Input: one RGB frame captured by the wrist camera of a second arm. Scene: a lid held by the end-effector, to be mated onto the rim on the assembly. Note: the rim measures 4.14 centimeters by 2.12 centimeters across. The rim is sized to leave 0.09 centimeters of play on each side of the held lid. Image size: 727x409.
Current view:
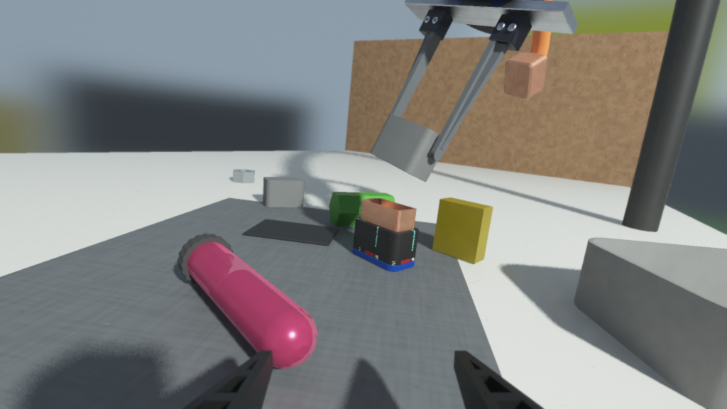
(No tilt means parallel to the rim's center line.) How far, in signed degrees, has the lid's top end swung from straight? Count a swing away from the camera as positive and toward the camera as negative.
+4°
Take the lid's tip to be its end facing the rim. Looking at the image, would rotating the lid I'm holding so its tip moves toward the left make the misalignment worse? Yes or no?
Yes
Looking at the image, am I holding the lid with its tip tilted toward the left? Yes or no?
Yes
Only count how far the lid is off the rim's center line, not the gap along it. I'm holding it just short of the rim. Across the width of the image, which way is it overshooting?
To the right.
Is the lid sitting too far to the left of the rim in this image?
No
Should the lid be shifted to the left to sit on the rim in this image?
Yes
